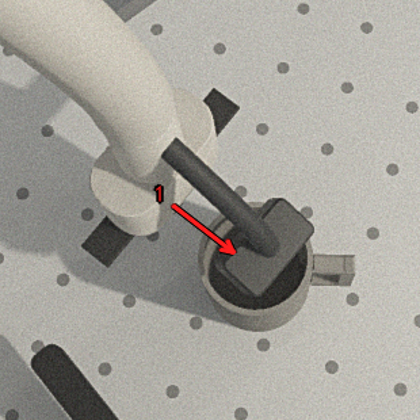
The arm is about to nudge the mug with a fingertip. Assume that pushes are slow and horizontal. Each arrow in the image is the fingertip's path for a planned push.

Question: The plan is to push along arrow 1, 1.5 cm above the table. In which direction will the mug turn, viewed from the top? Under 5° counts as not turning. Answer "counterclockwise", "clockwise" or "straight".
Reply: straight
